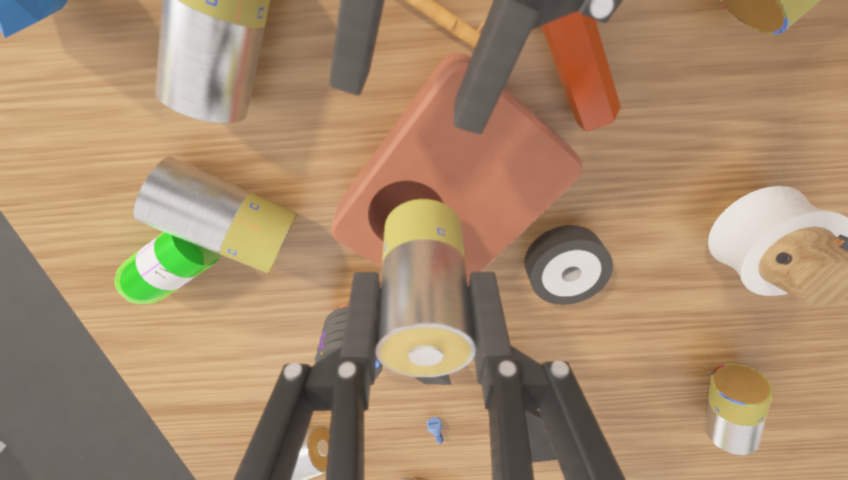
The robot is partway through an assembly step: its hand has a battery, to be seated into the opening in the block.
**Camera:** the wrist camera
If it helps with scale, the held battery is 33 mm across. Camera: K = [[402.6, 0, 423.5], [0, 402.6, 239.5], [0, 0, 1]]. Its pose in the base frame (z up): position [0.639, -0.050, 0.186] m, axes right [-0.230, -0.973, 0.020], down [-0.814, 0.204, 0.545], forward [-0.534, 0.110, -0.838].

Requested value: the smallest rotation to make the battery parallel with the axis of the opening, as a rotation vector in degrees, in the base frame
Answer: [3, 10, 0]
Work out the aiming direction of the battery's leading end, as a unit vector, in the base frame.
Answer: [0.18, -0.05, -0.98]
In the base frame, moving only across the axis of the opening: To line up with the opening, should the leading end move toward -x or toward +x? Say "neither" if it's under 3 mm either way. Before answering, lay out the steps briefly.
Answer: Move to the right ≈ -7.1 mm, along [-0.24, -0.97, 0.00]
Move away from the viewer ≈ -0.1 mm, along [-0.97, 0.24, 0.00]
x: -7.1 × -0.24 + -0.1 × -0.97 = 1.8 mm
Answer: neither
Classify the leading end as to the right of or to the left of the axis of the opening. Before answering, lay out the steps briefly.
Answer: Leading end at (423, 228), opening at (407, 216)
Gap along the axis ≈ 10.5 mm
Pushed straight in, it lands at (422, 216)
Its miss has a component of 15.5 px to the right
Scale that way ≈ 2.18 px/mm
Offset = 15.5 / 2.18 = 7.1 mm
Answer: right
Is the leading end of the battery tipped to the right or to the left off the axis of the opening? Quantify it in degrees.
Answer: 0 degrees
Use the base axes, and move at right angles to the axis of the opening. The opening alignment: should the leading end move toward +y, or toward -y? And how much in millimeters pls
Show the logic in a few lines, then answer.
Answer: Move to the right ≈ -7.1 mm, along [-0.24, -0.97, 0.00]
Move away from the viewer ≈ -0.1 mm, along [-0.97, 0.24, 0.00]
y: -7.1 × -0.97 + -0.1 × 0.24 = 6.9 mm
Answer: +y, 6.9 mm
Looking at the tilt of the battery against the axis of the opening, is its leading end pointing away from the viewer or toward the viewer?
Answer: toward
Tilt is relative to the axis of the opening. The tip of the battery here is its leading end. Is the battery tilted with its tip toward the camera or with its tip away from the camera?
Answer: It's tilted 11° with its tip toward the camera.
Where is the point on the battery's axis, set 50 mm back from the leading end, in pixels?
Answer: (425, 325)
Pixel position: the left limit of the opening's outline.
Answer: (367, 216)
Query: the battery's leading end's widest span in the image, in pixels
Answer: 75 px
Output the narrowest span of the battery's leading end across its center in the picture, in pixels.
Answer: 56 px
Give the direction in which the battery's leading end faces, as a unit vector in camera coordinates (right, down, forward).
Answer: [-0.02, -0.69, 0.72]
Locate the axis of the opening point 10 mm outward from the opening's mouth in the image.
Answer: (406, 227)
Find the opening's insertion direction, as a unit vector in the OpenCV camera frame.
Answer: [-0.02, -0.54, 0.84]
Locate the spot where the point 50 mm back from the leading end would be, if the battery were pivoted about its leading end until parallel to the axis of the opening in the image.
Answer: (425, 306)
